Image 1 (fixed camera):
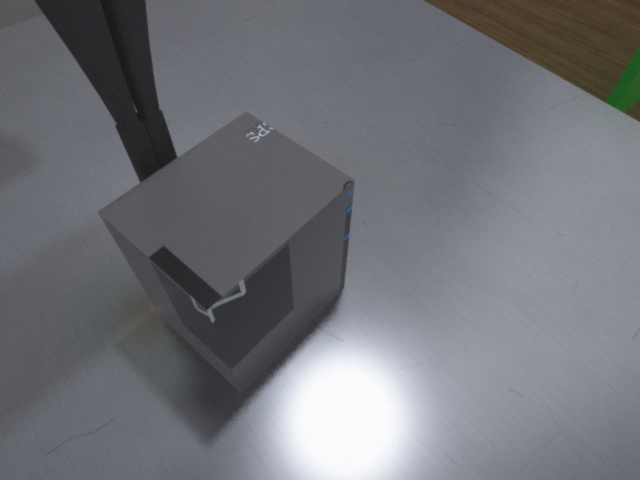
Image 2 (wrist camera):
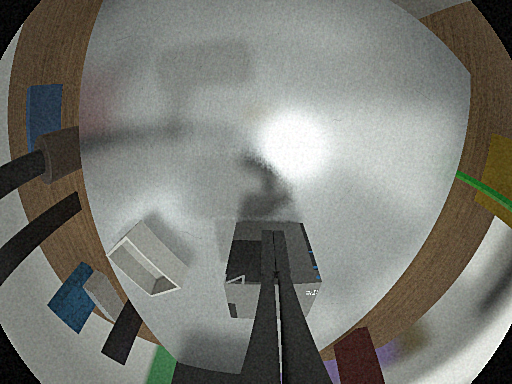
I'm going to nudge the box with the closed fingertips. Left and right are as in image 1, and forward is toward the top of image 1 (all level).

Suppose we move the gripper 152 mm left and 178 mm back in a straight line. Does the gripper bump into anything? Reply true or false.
false
